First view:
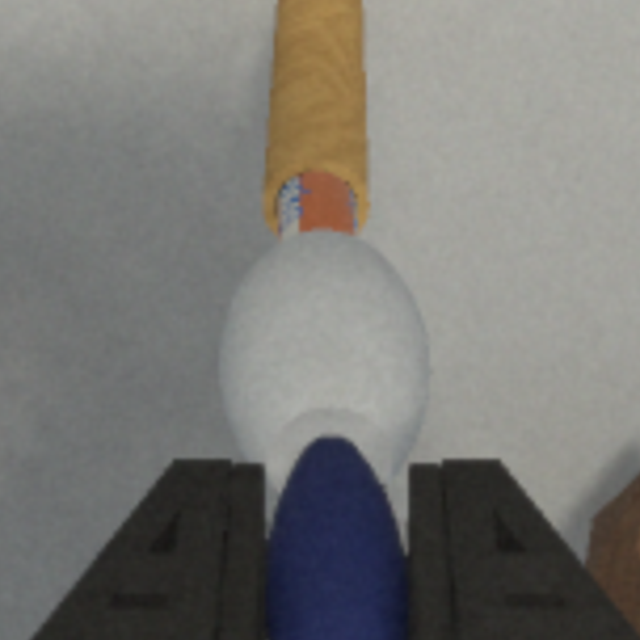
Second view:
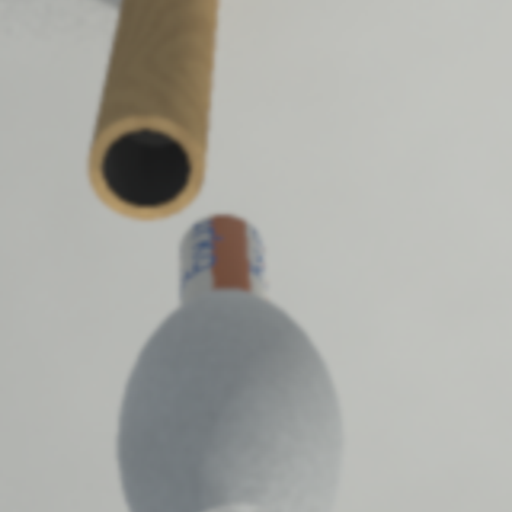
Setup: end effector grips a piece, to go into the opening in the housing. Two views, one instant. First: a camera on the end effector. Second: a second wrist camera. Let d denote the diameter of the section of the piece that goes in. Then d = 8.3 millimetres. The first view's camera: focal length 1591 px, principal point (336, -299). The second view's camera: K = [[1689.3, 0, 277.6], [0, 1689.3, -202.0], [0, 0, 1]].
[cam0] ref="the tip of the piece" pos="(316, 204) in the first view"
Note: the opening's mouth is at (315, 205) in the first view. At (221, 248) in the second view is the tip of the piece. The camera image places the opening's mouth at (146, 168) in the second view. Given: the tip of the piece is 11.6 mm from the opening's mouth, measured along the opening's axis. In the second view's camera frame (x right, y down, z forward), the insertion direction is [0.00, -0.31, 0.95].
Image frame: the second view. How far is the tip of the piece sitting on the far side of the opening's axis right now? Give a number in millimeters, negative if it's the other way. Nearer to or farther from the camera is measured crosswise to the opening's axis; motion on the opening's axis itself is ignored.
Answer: 1.2
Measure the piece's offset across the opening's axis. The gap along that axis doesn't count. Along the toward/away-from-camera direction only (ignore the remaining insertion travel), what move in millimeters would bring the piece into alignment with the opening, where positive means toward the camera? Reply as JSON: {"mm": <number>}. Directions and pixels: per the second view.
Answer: {"mm": 1.2}
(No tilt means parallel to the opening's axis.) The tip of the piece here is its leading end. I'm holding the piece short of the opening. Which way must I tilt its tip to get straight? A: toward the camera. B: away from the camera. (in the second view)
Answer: B
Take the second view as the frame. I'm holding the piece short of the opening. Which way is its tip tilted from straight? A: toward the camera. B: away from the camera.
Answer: A
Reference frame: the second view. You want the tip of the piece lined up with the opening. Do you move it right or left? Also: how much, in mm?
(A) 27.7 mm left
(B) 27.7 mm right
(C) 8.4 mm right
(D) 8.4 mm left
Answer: D
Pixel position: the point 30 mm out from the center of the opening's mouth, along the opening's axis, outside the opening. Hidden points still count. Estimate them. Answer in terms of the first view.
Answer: (312, 392)
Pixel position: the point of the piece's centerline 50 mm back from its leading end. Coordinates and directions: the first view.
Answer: (335, 559)
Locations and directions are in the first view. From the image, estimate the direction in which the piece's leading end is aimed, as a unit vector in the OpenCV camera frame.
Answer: [-0.04, -0.23, 0.97]
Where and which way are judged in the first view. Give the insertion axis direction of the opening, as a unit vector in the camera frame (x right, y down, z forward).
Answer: [0.00, -0.31, 0.95]
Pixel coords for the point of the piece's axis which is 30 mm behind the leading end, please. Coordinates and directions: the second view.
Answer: (232, 469)
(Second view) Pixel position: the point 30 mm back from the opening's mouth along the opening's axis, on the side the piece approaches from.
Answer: (121, 343)
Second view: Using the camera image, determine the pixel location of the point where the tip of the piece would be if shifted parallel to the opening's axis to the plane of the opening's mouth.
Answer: (224, 186)
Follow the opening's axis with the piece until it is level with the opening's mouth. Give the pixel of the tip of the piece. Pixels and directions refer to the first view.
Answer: (317, 142)
